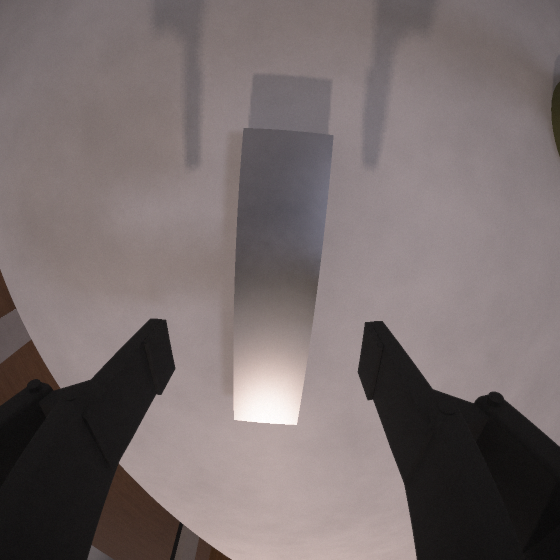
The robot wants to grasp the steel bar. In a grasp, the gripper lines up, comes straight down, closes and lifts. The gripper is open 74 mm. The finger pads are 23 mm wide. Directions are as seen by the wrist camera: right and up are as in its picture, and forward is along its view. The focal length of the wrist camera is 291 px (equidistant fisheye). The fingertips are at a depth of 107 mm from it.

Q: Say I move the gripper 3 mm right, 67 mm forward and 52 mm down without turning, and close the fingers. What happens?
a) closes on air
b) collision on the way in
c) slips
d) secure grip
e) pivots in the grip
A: e
